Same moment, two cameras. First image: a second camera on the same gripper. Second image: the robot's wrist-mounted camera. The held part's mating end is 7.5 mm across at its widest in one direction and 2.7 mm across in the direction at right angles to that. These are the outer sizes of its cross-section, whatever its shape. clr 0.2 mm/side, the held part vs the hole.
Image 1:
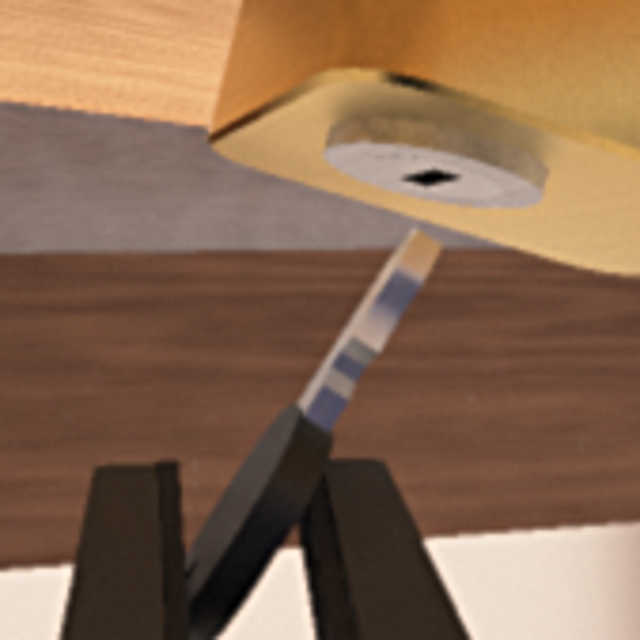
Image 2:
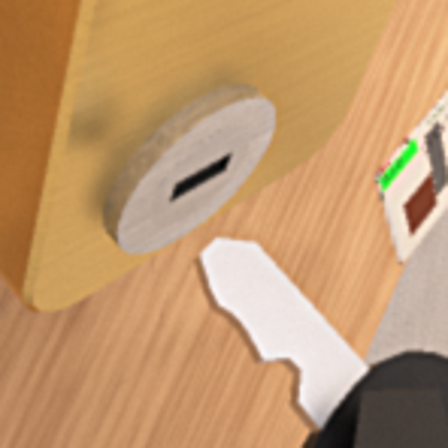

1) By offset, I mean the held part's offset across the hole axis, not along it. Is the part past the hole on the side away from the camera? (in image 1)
No
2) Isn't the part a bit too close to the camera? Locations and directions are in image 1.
Yes
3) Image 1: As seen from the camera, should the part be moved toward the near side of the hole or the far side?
far
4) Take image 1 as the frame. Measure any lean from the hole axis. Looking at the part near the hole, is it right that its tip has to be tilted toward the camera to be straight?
No
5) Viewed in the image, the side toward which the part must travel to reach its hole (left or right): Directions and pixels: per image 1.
Left
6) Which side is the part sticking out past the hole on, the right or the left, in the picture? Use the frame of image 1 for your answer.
right
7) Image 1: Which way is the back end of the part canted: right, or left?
It's canted left.
